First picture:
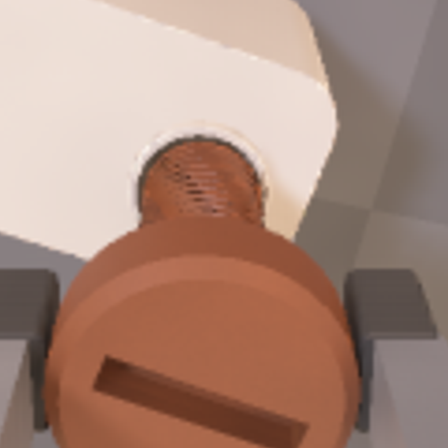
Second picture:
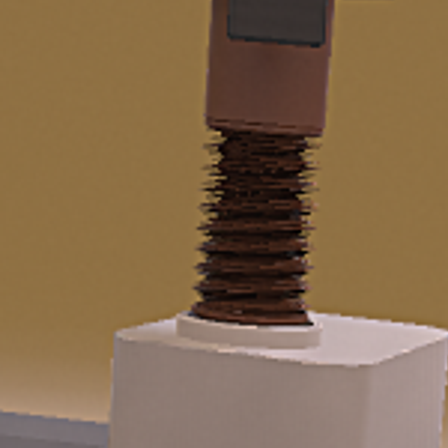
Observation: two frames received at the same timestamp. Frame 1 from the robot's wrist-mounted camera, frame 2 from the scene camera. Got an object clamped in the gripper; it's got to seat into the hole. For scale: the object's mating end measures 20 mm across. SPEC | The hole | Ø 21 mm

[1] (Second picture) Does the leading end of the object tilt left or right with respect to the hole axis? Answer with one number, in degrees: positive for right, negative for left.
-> 0
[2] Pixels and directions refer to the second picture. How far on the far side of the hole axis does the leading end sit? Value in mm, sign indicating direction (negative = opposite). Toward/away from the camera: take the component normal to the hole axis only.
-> 0
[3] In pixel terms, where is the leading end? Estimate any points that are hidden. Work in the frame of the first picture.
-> x=201, y=195
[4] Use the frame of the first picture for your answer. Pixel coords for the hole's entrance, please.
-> x=199, y=195
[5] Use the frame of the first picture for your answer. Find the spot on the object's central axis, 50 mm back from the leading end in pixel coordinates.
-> x=201, y=343
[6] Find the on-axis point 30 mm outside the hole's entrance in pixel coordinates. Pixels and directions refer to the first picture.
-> x=198, y=274
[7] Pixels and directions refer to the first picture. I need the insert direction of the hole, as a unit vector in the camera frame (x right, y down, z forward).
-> [0.00, -0.46, 0.89]
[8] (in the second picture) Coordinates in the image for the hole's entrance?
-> x=250, y=318
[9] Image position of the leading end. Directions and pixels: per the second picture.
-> x=250, y=317
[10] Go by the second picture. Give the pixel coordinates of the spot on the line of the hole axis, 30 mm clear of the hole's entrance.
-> x=263, y=130
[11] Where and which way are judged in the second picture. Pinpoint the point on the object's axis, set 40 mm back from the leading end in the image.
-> x=268, y=65
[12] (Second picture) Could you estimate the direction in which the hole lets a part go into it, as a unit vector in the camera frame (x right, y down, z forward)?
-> [-0.09, 0.97, 0.24]
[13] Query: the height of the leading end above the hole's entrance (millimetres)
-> 0 mm
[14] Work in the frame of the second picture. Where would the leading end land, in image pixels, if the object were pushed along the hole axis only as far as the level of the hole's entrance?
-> x=250, y=318
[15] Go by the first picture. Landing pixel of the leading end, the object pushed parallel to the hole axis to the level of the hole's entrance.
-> x=201, y=195
